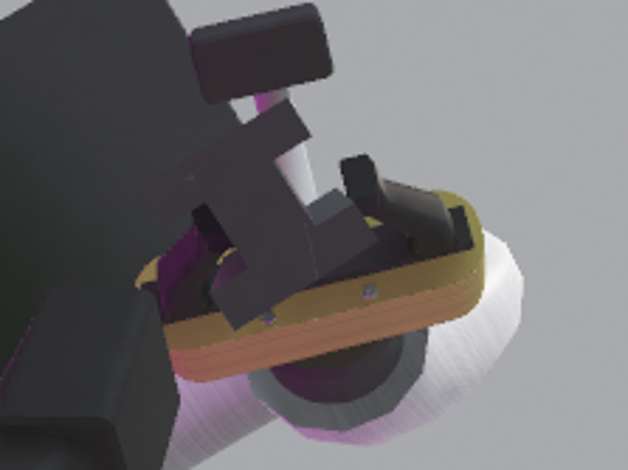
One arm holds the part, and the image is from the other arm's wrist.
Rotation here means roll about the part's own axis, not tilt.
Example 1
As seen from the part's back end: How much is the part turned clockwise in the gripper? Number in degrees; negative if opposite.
+18
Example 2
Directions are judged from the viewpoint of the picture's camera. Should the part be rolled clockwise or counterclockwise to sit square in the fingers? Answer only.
Clockwise
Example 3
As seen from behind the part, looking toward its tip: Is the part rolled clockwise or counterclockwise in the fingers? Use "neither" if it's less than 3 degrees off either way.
Clockwise
